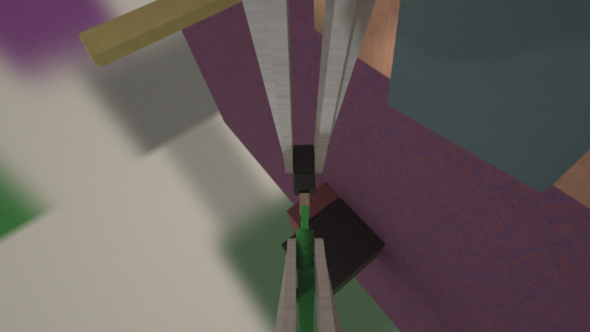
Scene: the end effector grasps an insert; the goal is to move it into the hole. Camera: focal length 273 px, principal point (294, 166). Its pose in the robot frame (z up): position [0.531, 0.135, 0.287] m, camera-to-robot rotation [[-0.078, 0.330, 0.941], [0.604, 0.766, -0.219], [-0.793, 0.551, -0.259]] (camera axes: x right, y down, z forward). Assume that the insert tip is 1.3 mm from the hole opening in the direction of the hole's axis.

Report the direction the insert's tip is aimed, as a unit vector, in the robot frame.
[0.00, -0.80, -0.60]

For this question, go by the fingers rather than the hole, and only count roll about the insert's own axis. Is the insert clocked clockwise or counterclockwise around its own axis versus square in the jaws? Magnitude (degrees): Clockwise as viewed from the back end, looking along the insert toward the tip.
Hard to tell from this view: somewhere between 14 degrees clockwise and 20 degrees counterclockwise. I'd look again from closer, or from another side.

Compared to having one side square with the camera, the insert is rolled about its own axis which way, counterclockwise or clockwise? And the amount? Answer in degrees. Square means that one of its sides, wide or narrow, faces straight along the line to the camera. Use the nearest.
Can't tell exactly from this view: somewhere between 25 degrees clockwise and 10 degrees counterclockwise. I'd look again from closer, or from another side.

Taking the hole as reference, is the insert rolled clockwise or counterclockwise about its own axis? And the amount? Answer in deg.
Unclear from this view: somewhere between 21 degrees clockwise and 14 degrees counterclockwise. I'd look again from closer, or from another side.

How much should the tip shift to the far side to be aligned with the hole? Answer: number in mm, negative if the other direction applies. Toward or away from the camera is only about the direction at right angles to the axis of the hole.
0

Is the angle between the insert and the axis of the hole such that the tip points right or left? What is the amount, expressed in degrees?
0 degrees

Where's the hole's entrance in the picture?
(304, 192)

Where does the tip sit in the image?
(304, 194)

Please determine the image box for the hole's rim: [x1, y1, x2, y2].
[298, 190, 309, 194]

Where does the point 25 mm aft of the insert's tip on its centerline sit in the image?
(305, 246)

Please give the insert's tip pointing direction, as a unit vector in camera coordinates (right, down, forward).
[0.00, -0.94, 0.33]

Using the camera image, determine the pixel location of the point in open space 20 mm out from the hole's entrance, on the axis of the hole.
(304, 232)

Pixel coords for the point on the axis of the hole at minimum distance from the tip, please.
(304, 194)

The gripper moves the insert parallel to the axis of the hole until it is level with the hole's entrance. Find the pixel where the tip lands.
(304, 192)
